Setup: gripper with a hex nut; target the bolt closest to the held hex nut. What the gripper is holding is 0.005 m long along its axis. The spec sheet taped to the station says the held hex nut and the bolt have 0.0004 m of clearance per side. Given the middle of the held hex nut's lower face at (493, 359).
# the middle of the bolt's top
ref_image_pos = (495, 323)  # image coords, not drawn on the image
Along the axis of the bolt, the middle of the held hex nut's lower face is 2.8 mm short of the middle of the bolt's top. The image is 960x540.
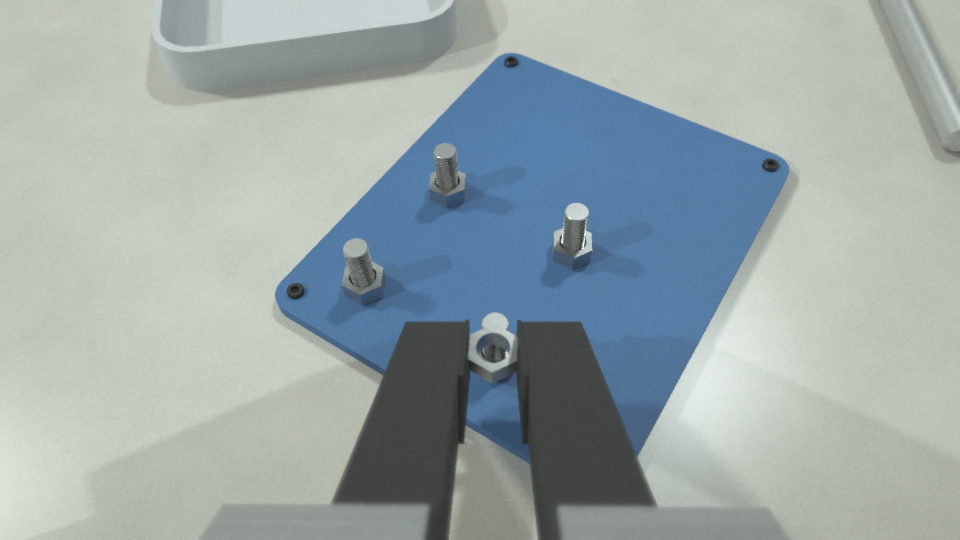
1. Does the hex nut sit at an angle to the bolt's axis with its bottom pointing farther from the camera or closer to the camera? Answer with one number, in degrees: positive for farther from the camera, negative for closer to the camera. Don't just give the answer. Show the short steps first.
If it were straight, the hex nut would be seen about 28° from end-on
It's seen about 28° from end-on
Its upper end leans 28 - 28 = 0°
=> 0
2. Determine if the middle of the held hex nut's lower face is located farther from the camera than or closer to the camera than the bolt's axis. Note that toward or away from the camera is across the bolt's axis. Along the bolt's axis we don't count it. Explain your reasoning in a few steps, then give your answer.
Bottom at (493, 359), bolt at (495, 323)
Gap along the axis ≈ 2.8 mm
Pushed straight on, it lands at (493, 366)
Its miss has a component of 42.9 px closer to the camera
Scale that way ≈ 4.11 px/mm
Offset = 42.9 / 4.11 = 10.4 mm
=> Closer
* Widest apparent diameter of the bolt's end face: 27 px
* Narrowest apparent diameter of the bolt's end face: 23 px
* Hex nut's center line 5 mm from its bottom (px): (493, 347)
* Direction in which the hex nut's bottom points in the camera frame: [0.02, 0.58, 0.81]
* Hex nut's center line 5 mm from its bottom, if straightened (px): (493, 347)
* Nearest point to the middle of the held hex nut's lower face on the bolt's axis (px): (495, 316)
